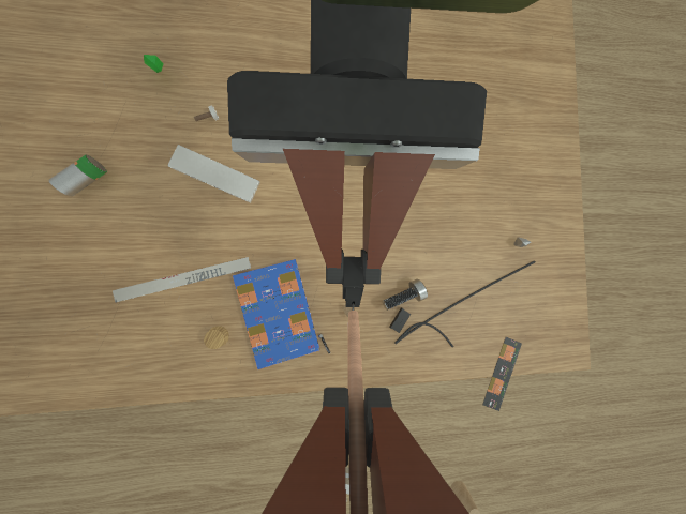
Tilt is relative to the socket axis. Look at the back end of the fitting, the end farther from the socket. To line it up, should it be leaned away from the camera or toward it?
Away
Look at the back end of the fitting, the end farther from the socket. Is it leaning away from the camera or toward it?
Toward it
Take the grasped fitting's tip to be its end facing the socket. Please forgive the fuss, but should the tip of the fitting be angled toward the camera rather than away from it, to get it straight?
Yes
